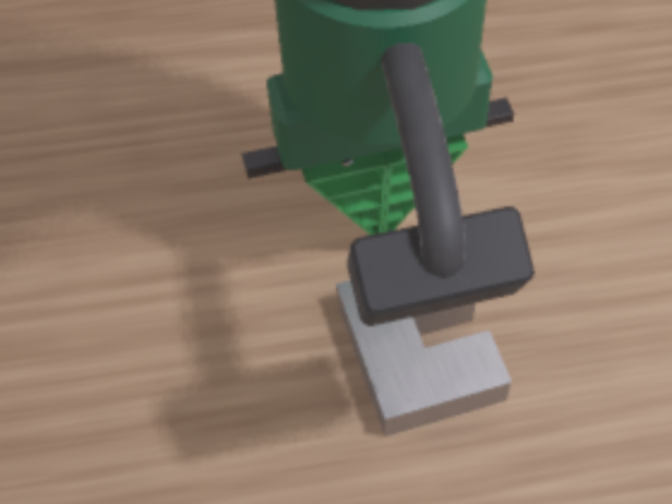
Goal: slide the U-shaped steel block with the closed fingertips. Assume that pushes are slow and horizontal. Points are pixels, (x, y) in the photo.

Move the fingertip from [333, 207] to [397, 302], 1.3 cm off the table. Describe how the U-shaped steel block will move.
It slides along with almost no turn.
